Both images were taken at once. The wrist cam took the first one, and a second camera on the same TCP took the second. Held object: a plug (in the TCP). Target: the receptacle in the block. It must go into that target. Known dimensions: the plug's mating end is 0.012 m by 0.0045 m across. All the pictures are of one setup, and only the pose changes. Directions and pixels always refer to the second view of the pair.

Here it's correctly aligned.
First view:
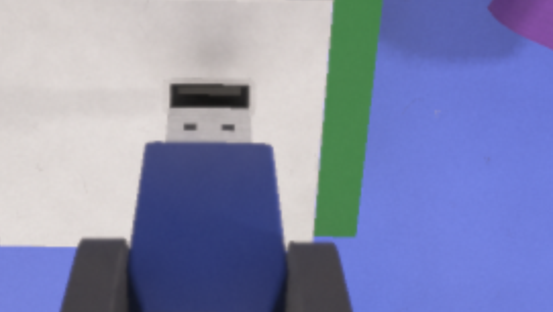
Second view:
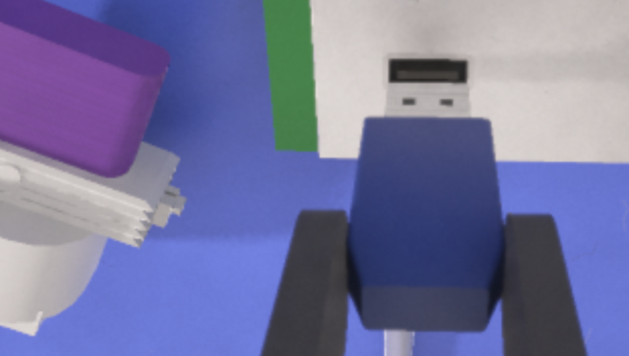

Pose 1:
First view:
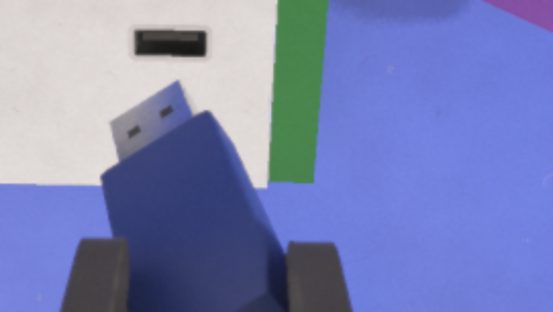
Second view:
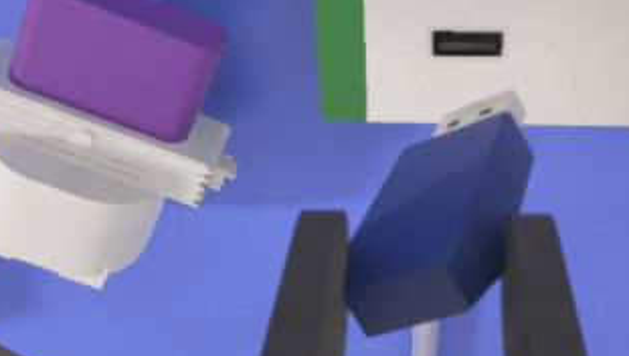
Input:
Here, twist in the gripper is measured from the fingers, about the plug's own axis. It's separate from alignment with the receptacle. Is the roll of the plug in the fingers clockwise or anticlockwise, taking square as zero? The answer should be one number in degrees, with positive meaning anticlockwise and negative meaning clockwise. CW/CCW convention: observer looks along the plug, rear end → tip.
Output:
29.8

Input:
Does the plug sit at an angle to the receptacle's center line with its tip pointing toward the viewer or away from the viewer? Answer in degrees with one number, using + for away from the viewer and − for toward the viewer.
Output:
5.8

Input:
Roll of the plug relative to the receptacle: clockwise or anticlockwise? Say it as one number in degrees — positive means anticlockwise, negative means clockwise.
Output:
30.3

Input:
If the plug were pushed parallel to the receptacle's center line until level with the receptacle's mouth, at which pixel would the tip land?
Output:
(476,43)

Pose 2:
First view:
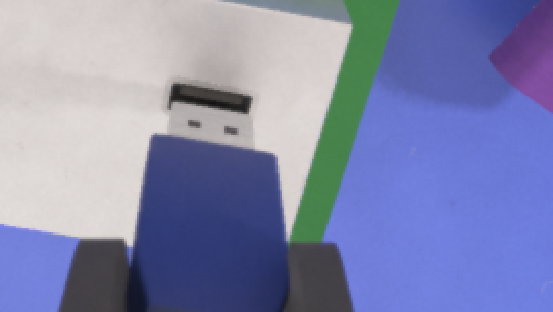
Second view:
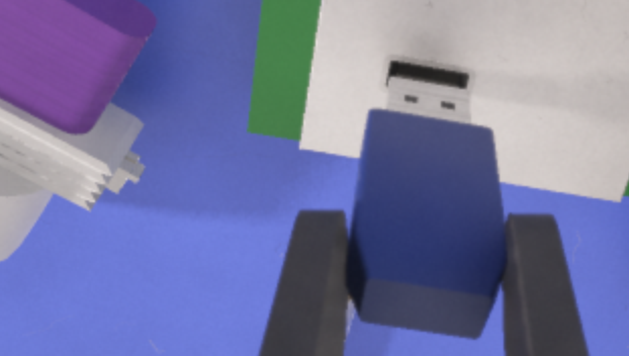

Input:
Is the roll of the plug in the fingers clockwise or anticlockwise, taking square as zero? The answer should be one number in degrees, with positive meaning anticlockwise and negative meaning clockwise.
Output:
-10.4

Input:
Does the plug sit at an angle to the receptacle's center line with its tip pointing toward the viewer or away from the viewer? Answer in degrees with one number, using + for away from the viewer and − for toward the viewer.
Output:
0.0

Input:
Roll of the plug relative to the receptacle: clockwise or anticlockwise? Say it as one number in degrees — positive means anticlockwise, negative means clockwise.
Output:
0.0

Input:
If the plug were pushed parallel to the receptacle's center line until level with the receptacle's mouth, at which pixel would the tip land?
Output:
(427,79)
